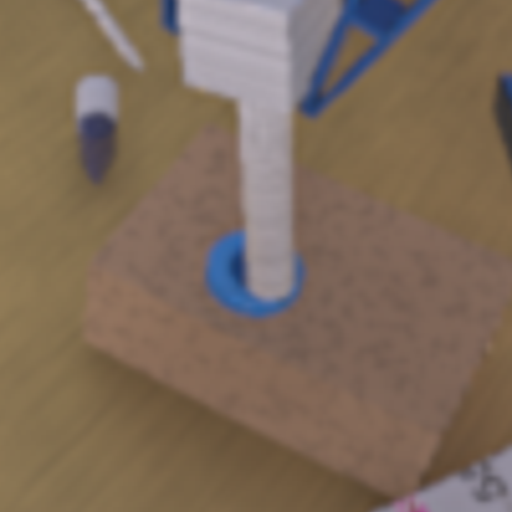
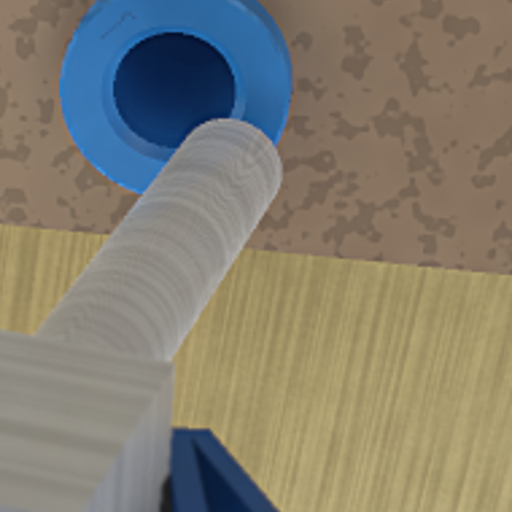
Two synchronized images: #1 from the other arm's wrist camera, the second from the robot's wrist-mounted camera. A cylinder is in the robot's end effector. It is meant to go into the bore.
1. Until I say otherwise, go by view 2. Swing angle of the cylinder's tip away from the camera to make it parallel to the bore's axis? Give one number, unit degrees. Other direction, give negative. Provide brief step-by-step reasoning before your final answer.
Tip at [232, 164]
50 mm back along its center line: [69, 396]
If it were straight, that would be at [182, 407]
The difference has a component of 23.2 px away from the camera
At about 11.75 px/mm, that's 23.2 / 11.75 = 2.0 mm
Its back end leans asin(2.0 / 50) = 2° that way, so its tip points towards the camera
Answer: 2
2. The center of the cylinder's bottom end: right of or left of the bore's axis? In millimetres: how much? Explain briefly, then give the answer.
Tip at [232, 164], bore at [173, 94]
Gap along the axis ≈ 2.6 mm
Pushed straight in, it lands at [235, 154]
Its miss has a component of 74.6 px right
Scale that way ≈ 10.43 px/mm
Offset = 74.6 / 10.43 = 7.2 mm
Answer: 7.2 mm right
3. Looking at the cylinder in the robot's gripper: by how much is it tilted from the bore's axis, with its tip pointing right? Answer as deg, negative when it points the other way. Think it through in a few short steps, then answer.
Tip at [232, 164]
50 mm back along its center line: [69, 396]
If it were straight, that would be at [182, 407]
The difference has a component of 112.6 px left
At about 13.41 px/mm, that's 112.6 / 13.41 = 8.4 mm
Its back end leans asin(8.4 / 50) = 10° that way, so its tip points right
Answer: 10
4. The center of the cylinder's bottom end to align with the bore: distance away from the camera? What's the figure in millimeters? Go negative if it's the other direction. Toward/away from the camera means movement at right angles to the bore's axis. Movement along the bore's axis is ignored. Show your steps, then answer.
View 2: tip at [232, 164], bore at [173, 94]
View 1: tip at [271, 286], bore at [255, 266]
Let g be the gap along the axis, d the offset away from view 2's camera, and s the offset to the right in view 2
s ≈ 7.2 mm
In view 2 it looks 4.8 mm out along the axis: 0.35 g + 0.94 d - 0.05 s = 4.8
In view 1 it looks -3.9 mm out along the axis: 0.65 g - 0.67 d - 0.36 s = -3.9
Solving: g = 2.6 mm, d = 4.5 mm
Answer: -4.5
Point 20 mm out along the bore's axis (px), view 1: [267, 207]
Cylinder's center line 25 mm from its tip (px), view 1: [268, 205]
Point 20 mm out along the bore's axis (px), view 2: [150, 170]
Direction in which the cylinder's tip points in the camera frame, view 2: [0.36, -0.38, 0.85]
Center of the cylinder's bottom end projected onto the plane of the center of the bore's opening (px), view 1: [269, 294]
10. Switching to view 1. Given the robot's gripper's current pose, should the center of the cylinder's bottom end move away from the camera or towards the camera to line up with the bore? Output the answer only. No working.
Away
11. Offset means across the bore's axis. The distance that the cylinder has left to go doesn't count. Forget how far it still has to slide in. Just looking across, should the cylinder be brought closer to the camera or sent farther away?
farther away
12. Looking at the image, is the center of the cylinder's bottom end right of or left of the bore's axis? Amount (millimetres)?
4.3 mm right
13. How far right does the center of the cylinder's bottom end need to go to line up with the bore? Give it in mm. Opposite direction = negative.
-4.3
